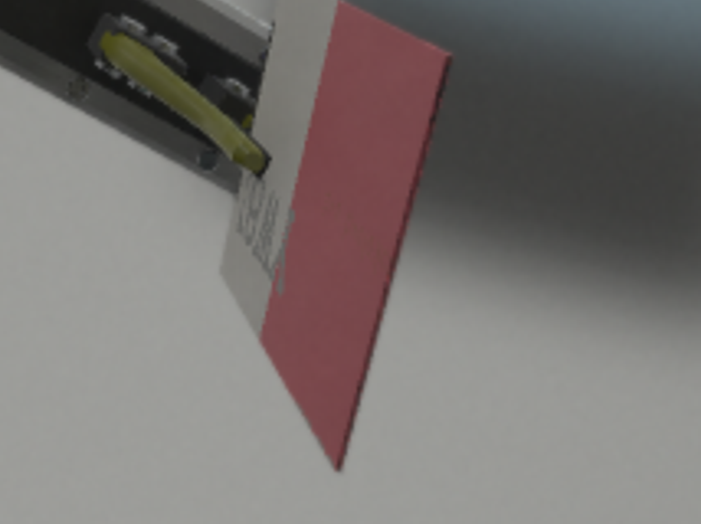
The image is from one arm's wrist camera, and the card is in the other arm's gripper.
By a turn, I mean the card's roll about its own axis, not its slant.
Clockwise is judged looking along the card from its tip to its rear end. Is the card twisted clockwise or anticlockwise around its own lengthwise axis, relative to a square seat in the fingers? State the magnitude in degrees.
20 degrees anticlockwise
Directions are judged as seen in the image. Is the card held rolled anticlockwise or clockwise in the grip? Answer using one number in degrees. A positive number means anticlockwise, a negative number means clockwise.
20
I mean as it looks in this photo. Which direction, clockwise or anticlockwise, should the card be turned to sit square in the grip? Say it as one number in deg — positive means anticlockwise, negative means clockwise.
-20
